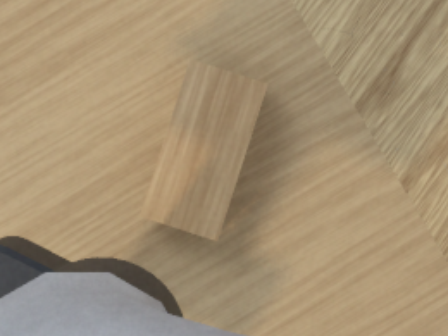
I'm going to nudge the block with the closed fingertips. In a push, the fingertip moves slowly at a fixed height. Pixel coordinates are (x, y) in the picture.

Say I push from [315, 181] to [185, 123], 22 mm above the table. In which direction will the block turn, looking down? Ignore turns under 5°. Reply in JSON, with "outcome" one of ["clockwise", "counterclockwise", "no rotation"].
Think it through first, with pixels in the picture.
In the picture, it goes mostly left.
The center of mass is at [204, 149].
The push's line passes above the center of mass.
Pushing left, above the center of mass, turns it counterclockwise.
Answer: {"outcome": "counterclockwise"}
